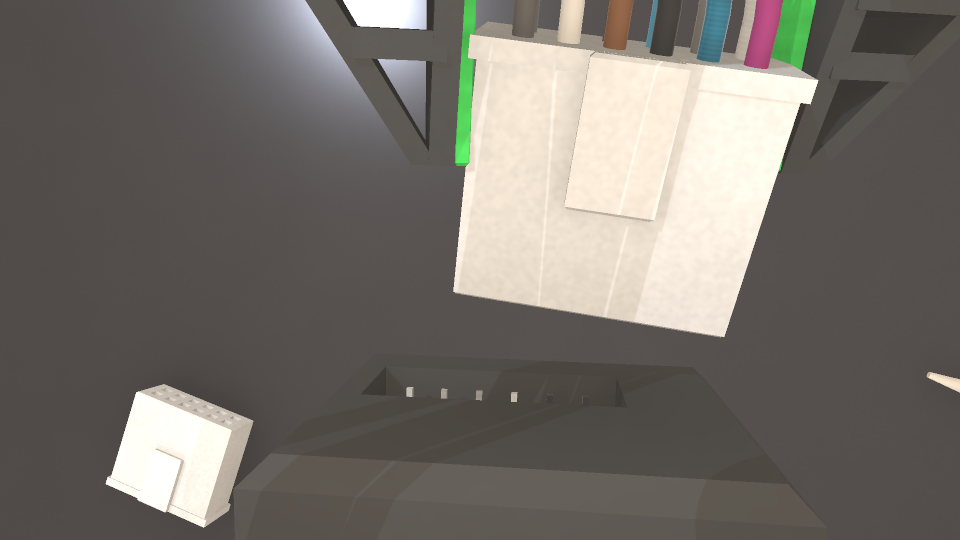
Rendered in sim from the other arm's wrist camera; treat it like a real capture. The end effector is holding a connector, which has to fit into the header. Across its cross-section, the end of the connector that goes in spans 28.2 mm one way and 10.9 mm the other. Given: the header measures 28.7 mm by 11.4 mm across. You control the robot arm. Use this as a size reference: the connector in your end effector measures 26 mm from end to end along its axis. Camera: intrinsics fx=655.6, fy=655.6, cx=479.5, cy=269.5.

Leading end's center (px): (586, 292)
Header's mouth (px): (495, 385)
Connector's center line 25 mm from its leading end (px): (633, 60)
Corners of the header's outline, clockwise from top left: (385, 366), (616, 376), (627, 407), (360, 394)
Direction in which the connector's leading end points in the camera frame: [-0.11, 0.89, 0.45]
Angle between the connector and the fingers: 7°
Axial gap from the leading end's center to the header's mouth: 11.3 mm
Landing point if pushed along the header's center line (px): (582, 390)
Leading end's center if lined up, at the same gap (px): (497, 288)
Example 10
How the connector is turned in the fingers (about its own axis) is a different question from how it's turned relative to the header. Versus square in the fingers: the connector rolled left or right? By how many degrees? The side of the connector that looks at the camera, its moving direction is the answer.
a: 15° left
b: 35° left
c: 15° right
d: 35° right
a
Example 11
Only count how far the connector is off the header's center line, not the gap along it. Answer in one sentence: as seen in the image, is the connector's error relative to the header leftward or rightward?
Its error is rightward.
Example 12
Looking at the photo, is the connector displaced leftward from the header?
No
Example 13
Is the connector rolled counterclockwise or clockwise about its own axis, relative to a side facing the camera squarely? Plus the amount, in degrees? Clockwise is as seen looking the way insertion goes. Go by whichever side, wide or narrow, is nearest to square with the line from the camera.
Counterclockwise, 5°
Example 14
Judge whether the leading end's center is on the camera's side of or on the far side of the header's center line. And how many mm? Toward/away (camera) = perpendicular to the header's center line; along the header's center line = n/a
Camera's side, 0.4 mm
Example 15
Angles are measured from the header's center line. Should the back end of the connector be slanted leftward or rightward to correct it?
It should be slanted leftward.
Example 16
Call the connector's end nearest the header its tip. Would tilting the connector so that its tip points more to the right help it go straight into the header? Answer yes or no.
yes
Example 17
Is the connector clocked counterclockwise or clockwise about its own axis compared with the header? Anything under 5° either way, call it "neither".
neither
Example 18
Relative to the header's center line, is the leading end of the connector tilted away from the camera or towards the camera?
Away
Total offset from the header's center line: 9.9 mm
